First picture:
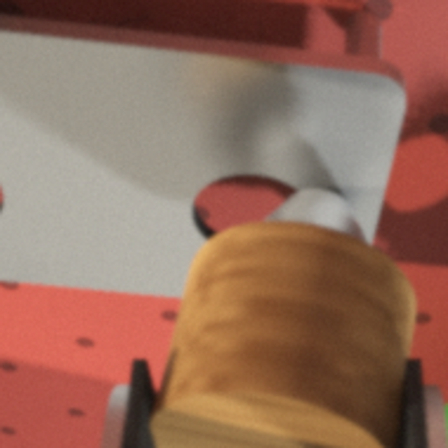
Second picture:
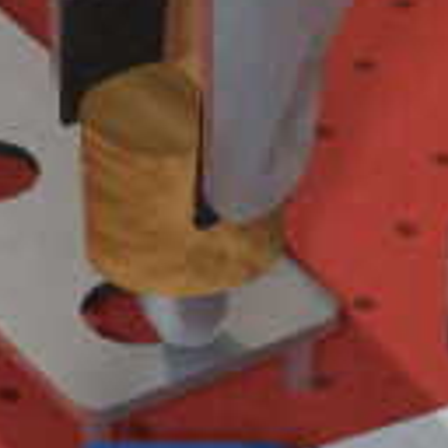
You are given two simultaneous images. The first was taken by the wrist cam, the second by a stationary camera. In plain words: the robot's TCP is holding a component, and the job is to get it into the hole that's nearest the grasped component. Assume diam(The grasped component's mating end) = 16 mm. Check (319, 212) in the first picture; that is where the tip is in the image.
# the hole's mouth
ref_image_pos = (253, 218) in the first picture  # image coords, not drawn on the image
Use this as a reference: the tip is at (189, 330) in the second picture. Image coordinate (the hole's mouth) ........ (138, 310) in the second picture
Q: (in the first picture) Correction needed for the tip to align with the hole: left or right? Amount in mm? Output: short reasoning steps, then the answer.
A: Tip at (319, 212), hole at (253, 218)
Gap along the axis ≈ 0.7 mm
Pushed straight in, it lands at (319, 209)
Its miss has a component of 65.3 px right
Scale that way ≈ 6.83 px/mm
Offset = 65.3 / 6.83 = 9.6 mm
Final answer: 9.6 mm left
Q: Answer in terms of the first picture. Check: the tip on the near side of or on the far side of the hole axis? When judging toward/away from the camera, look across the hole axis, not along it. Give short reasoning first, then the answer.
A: The first picture: tip at (319, 212), hole at (253, 218)
The second picture: tip at (189, 330), hole at (138, 310)
Let g be the gap along the axis, d the offset away from the first picture's camera, and s the offset to the right in the first picture
s ≈ 9.6 mm
In the first picture it looks -1.8 mm out along the axis: 0.75 g + 0.66 d - 0.03 s = -1.8
In the second picture it looks -3.0 mm out along the axis: 0.8 g - 0.36 d - 0.49 s = -3.0
Solving: g = 0.7 mm, d = -3.1 mm
Final answer: near side
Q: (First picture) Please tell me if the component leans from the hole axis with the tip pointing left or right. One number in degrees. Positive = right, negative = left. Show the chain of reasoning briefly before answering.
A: Tip at (319, 212)
30 mm back along its center line: (283, 387)
If it were straight, that would be at (310, 390)
The difference has a component of 26.7 px left
At about 7.85 px/mm, that's 26.7 / 7.85 = 3.4 mm
Its rear end leans asin(3.4 / 30) = 7° that way, so its tip points right
Final answer: 7
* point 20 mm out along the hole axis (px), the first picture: (242, 329)
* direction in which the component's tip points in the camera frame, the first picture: [0.16, -0.84, 0.53]
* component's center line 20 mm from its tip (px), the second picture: (183, 220)
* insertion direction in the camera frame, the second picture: [0.00, 0.85, 0.52]
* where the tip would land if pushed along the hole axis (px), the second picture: (189, 334)
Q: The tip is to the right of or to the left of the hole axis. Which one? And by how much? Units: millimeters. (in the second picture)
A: 8.2 mm right
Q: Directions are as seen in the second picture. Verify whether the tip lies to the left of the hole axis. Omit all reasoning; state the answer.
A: no
